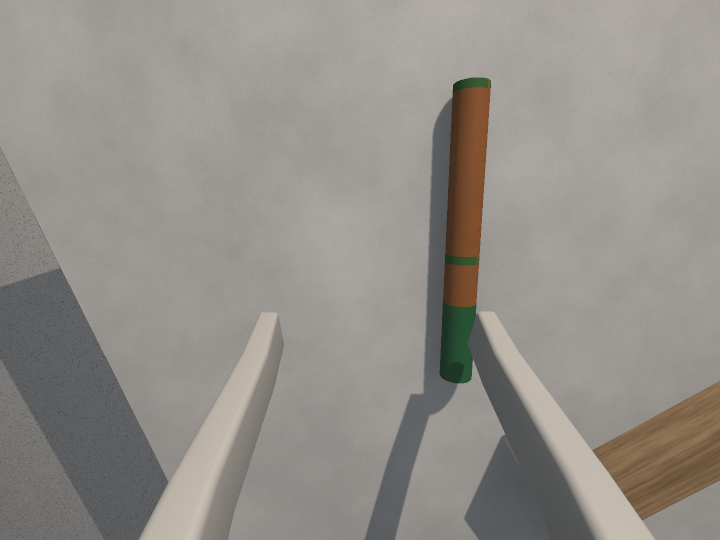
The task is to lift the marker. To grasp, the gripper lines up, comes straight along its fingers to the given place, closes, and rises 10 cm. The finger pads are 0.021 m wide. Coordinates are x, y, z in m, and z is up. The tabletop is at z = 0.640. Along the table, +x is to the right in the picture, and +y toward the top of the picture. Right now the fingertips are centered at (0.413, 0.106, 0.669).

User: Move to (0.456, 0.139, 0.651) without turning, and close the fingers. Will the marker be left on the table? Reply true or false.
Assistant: false

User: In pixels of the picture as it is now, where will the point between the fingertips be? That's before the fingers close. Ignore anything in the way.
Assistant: (466, 248)
